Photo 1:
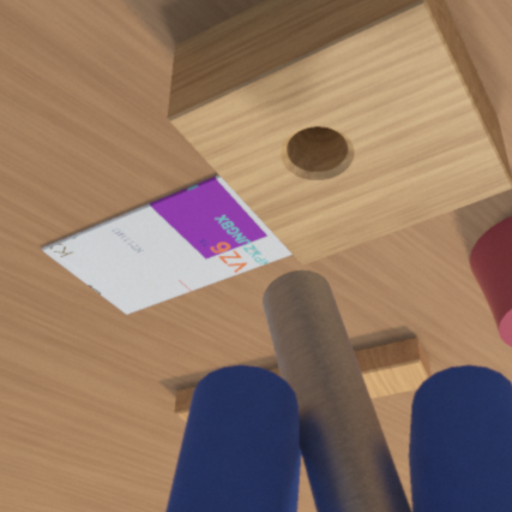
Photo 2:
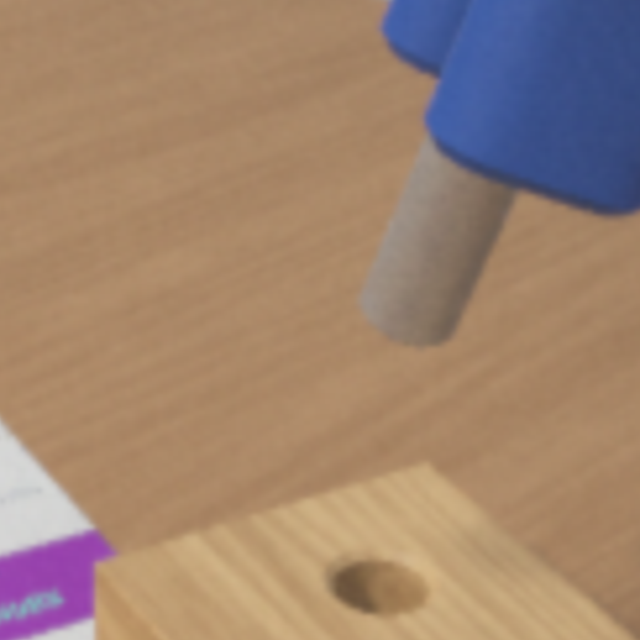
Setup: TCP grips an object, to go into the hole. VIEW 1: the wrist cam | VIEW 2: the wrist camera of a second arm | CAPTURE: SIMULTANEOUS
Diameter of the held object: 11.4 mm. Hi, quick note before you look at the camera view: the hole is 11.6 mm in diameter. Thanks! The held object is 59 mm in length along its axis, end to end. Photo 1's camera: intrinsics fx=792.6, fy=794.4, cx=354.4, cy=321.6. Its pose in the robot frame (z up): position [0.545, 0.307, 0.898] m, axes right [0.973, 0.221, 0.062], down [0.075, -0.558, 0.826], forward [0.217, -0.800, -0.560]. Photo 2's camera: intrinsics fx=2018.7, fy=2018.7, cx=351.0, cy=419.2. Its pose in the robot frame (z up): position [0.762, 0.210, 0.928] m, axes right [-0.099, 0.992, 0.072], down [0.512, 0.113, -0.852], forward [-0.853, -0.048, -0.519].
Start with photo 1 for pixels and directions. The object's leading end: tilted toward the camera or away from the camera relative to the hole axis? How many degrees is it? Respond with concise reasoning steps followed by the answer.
If it were straight, the object would be seen about 54° from end-on
It's seen about 42° from end-on
Its back end leans 54 - 42 = 12° toward the camera, so its leading end points away from the camera
Answer: Away, 12°
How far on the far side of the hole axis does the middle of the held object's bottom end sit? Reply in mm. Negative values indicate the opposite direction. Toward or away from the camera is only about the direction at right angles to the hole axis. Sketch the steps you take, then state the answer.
Photo 1: leading end at (296, 294), hole at (317, 154)
Photo 2: leading end at (405, 318), hole at (381, 580)
Let g be the gap along the axis, d the offset away from photo 1's camera, and s the offset to the right in photo 1
s ≈ -4.6 mm
In photo 1 it looks 22.2 mm out along the axis: 0.69 g + 0.72 d + 0.02 s = 22.2
In photo 2 it looks -0.2 mm across the axis (right is positive): -0.99 d + 0.17 s = -0.2
Solving: g = 32.9 mm, d = -0.6 mm
Answer: -0.6
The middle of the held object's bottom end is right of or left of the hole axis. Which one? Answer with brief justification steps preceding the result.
Leading end at (296, 294), hole at (317, 154)
Gap along the axis ≈ 32.7 mm
Pushed straight in, it lands at (292, 152)
Its miss has a component of 24.9 px left
Scale that way ≈ 5.37 px/mm
Offset = 24.9 / 5.37 = 4.6 mm
Answer: Left
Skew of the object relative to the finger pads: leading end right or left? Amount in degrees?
Left, 14°
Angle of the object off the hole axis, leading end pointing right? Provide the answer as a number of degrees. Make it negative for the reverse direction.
-11
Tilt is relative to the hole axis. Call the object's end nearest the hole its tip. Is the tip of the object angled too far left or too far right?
Too far left
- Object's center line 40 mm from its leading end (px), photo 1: (358, 494)
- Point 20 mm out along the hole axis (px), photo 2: (395, 437)
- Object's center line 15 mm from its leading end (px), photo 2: (451, 213)
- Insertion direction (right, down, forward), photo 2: [-0.07, 0.85, 0.52]
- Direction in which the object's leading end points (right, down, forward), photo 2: [-0.31, 0.72, 0.63]
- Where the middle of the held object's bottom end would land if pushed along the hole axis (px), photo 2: (382, 557)
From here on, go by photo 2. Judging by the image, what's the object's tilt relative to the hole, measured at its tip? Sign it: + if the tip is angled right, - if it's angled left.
-14°
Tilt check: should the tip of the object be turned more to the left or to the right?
right
